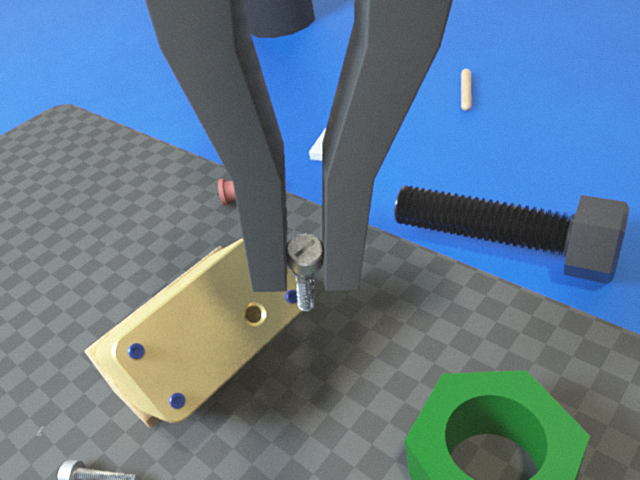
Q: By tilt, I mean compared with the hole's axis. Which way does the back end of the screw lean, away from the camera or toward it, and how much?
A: Toward the camera, 20.9 degrees.

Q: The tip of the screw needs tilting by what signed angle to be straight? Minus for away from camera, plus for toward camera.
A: +20.9°

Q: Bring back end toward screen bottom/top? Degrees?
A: Toward screen bottom, 26.7°

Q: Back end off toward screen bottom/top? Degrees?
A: Toward screen top, 26.7°
